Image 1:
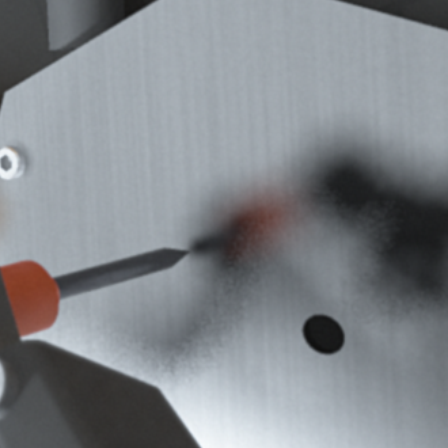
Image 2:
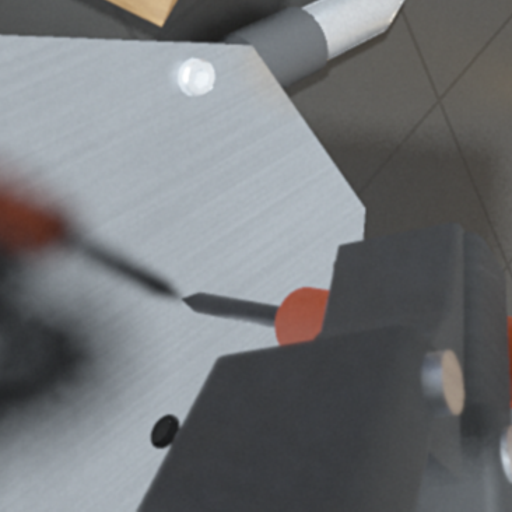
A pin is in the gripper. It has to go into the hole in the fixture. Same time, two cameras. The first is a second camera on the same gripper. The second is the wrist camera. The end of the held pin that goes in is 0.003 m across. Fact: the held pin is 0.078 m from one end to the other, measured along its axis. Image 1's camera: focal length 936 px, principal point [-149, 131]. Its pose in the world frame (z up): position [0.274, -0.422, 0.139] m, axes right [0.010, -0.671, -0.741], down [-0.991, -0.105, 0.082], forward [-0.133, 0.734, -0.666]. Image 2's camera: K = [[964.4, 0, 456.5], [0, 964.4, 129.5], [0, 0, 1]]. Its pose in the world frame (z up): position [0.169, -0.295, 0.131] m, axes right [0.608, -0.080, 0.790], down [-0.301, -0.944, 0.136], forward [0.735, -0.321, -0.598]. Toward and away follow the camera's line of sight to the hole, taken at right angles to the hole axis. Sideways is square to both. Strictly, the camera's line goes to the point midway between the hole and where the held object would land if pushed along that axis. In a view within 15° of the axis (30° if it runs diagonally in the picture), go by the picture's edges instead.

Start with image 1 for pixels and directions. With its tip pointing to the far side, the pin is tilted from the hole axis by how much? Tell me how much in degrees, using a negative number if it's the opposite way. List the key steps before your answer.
If it were straight, the pin would be seen about 31° from end-on
It's seen about 41° from end-on
Its tail end leans 41 - 31 = 10° to the far side, so its tip points to the near side
Answer: -10
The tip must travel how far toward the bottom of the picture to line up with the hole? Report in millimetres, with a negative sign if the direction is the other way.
+16.2
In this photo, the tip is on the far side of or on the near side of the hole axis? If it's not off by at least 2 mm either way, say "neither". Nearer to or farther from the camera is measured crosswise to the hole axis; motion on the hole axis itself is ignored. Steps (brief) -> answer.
Image 1: tip at [188, 252], hole at [323, 334]
Image 2: tip at [182, 299], hole at [165, 431]
Let g be the gap along the axis, d the offset away from image 1's camera, and s the offset downward in image 1
s ≈ -16.2 mm
In image 1 it looks 8.1 mm out along the axis: 0.44 g + 0.89 d + 0.12 s = 8.1
In image 2 it looks -7.5 mm out along the axis: 0.69 g - 0.73 d - 0.04 s = -7.5
Solving: g = 0.1 mm, d = 11.2 mm
Answer: Far side
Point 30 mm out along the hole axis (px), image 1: [206, 399]
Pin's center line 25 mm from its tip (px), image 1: [55, 289]
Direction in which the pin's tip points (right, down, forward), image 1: [0.85, -0.12, 0.51]
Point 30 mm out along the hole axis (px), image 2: [308, 507]
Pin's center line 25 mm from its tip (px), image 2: [286, 319]
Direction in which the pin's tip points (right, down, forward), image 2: [-0.72, 0.02, 0.69]
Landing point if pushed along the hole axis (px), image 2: [182, 299]
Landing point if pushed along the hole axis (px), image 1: [188, 251]
